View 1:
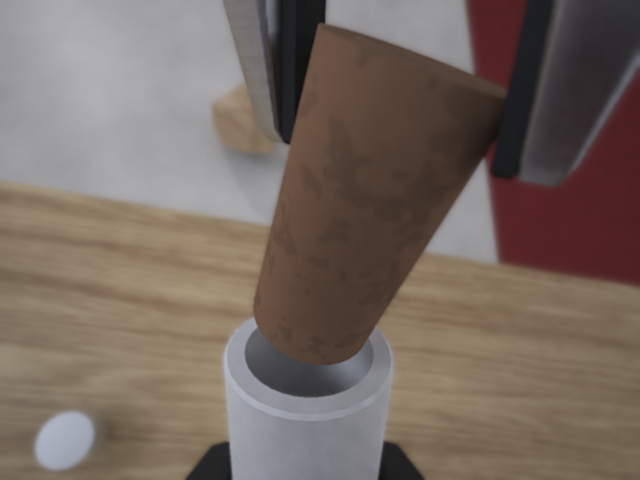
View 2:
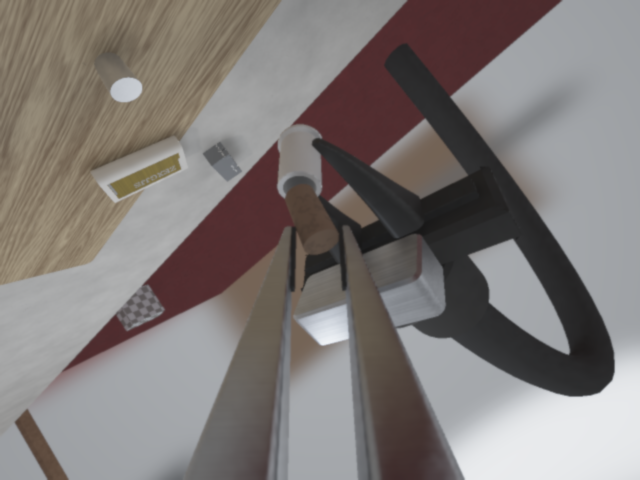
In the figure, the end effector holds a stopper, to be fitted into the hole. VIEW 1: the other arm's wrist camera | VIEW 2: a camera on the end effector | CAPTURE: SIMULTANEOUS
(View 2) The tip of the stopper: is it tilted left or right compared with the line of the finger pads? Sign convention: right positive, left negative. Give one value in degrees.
-19.4

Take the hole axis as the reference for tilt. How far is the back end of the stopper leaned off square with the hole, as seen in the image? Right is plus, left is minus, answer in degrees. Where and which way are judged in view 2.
19.3°

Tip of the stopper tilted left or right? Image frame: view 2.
Left

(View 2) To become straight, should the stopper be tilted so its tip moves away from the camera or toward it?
It should be tilted so its tip moves toward the camera.

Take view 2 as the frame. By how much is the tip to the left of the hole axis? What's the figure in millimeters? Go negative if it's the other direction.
0.0
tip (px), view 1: (311, 313)
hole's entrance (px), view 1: (309, 347)
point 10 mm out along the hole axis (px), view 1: (312, 270)
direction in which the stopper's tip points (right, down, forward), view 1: [-0.29, 0.79, 0.55]
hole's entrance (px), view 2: (299, 188)
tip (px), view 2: (299, 195)
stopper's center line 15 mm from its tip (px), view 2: (311, 220)
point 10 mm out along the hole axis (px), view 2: (299, 205)
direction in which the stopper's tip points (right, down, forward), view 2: [-0.35, -0.75, 0.56]
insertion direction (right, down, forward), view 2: [-0.02, -0.80, 0.59]
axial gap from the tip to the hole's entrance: 4.6 mm
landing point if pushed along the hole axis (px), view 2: (299, 188)
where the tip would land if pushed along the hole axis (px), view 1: (310, 346)
